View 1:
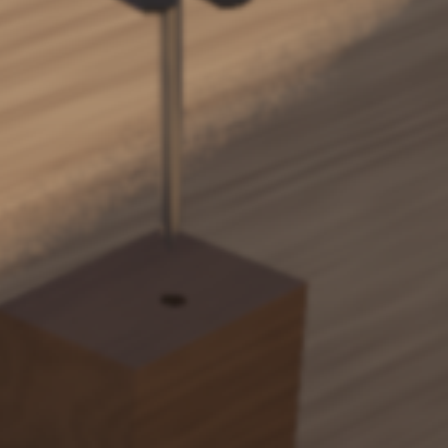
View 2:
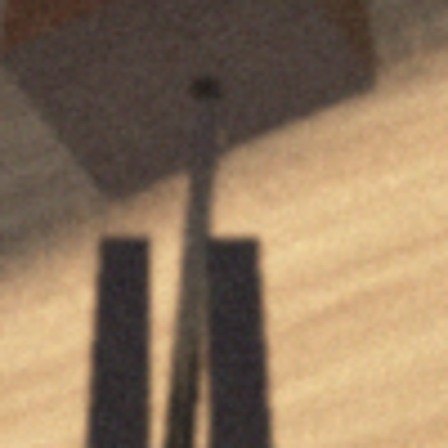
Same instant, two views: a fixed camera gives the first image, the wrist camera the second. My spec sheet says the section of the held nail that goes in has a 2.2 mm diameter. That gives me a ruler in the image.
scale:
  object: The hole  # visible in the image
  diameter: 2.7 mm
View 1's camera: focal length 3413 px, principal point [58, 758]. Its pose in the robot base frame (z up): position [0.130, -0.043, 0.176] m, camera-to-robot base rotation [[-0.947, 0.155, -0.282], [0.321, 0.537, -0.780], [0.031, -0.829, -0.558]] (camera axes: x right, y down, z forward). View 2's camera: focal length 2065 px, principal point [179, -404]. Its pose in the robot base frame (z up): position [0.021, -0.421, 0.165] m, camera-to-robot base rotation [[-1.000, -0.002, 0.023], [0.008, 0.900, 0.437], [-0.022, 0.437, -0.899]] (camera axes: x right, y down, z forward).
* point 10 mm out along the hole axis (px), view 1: [179, 202]
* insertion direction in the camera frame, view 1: [-0.03, 0.83, 0.56]
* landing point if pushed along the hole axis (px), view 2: [210, 63]
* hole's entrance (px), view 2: [206, 88]
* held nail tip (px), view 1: [169, 251]
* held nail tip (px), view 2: [210, 93]
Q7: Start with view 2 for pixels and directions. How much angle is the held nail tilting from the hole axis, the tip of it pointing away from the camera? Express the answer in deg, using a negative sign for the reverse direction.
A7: 0
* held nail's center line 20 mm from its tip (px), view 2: [193, 281]
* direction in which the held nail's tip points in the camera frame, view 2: [0.07, -0.44, 0.90]
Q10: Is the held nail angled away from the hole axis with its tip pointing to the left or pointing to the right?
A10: right
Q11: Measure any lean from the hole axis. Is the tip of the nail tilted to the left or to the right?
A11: The tip is tilted to the right.
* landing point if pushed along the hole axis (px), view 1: [167, 287]
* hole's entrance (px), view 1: [173, 300]
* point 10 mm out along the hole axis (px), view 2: [204, 174]
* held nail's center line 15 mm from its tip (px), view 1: [170, 102]
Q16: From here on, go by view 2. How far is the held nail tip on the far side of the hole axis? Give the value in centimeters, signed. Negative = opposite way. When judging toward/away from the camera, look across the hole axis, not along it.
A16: -0.26
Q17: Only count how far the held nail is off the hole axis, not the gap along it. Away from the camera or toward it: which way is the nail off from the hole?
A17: toward
